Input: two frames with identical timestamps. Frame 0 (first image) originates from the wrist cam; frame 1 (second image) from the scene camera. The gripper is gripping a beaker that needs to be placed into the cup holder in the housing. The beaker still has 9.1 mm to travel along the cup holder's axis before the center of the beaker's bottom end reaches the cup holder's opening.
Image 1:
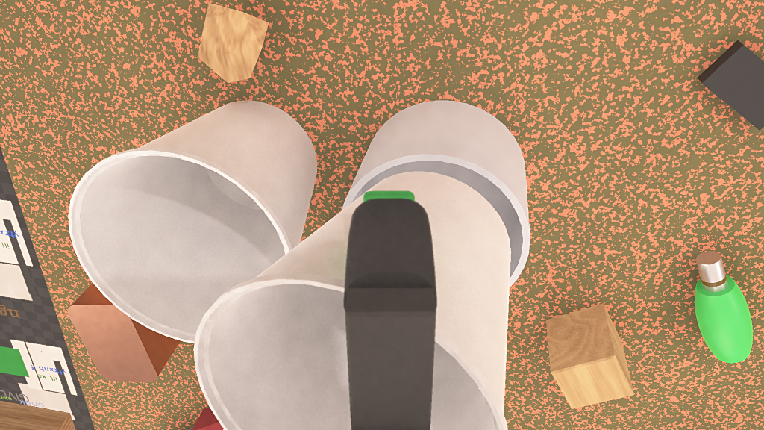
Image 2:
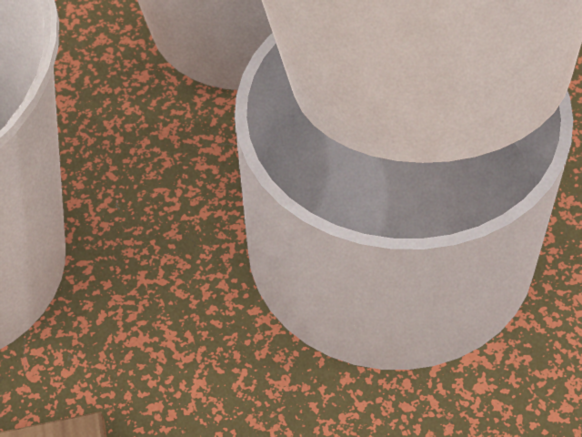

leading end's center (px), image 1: [429, 243]
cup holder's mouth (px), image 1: [431, 240]
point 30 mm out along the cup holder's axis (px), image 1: [421, 299]
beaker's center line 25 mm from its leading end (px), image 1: [403, 292]
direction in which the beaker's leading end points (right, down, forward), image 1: [0.34, -0.50, 0.80]
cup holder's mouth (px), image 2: [402, 107]
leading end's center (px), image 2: [429, 65]
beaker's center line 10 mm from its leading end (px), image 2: [427, 20]
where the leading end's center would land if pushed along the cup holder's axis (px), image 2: [425, 98]
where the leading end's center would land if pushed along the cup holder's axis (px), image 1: [432, 228]
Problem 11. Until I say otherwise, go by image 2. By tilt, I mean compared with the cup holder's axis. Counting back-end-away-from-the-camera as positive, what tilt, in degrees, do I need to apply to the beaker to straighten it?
-8 degrees
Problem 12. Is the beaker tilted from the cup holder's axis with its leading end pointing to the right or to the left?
right
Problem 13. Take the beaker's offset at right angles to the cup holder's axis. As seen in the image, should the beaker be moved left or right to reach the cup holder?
Left
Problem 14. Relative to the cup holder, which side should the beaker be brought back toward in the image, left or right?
Left
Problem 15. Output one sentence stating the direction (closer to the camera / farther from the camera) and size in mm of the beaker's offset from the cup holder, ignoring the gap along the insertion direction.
The beaker is 2.7 mm farther from the camera.
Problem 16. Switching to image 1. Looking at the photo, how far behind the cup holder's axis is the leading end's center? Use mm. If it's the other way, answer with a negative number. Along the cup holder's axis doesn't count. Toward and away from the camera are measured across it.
-4.8
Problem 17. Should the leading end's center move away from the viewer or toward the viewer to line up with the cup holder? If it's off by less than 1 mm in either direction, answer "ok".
away
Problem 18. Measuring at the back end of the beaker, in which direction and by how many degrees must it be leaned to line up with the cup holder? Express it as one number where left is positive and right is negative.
-10°
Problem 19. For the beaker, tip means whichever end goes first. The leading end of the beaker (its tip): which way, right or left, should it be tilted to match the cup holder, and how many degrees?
Left, 10°
